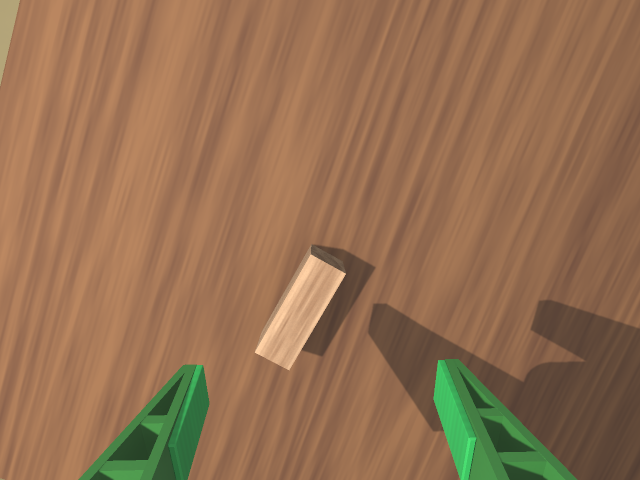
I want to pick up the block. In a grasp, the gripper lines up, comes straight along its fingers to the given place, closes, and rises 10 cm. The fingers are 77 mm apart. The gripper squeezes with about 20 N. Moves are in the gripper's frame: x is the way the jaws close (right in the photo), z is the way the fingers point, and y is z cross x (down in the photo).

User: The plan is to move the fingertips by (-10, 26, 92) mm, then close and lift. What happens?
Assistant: It's held firmly, and lifts cleanly.

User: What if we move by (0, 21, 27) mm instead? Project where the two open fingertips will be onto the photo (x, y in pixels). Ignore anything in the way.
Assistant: (228, 376) and (413, 372)

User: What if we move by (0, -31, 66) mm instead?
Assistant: (231, 224) and (404, 220)

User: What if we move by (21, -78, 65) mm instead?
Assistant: (272, 116) and (466, 112)

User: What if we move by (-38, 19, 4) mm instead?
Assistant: (110, 418) and (323, 414)
